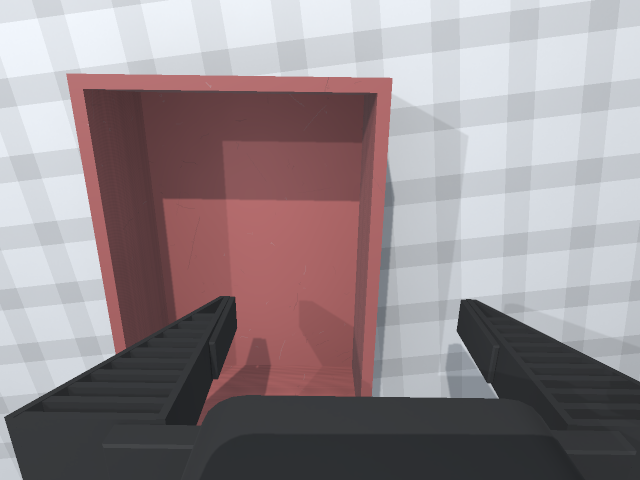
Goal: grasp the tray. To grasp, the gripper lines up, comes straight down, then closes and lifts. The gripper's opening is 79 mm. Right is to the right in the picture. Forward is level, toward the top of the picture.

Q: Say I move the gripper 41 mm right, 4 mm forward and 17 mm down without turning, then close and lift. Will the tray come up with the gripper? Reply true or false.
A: true

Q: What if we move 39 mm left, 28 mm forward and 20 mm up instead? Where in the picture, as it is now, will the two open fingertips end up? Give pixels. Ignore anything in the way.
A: (82, 260) and (356, 263)

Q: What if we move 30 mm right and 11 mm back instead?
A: (321, 338) and (537, 341)

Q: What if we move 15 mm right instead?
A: (278, 312) and (500, 315)
